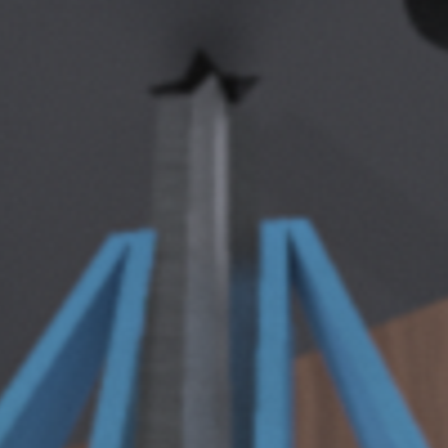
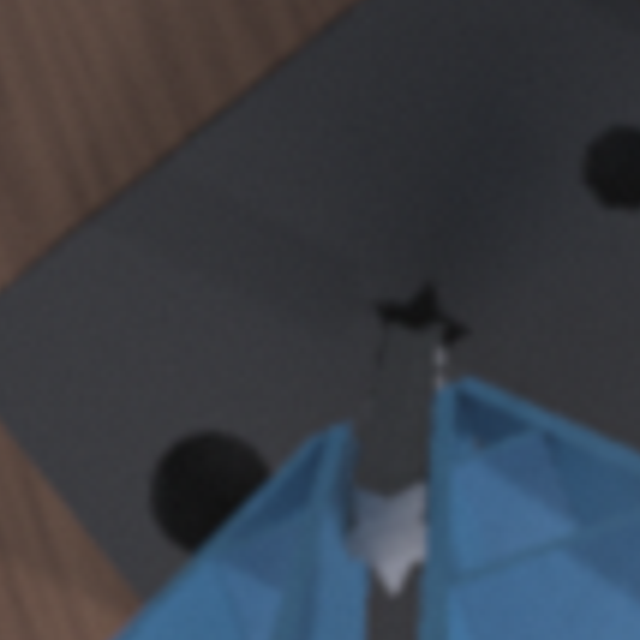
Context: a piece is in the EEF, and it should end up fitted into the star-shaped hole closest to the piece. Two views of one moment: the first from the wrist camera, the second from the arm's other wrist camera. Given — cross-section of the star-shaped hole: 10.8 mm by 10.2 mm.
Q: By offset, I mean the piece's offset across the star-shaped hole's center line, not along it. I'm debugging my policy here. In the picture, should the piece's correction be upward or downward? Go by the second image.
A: Upward
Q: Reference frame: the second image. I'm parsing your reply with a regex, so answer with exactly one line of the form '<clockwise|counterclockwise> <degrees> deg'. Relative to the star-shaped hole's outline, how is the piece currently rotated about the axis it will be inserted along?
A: clockwise 18 deg
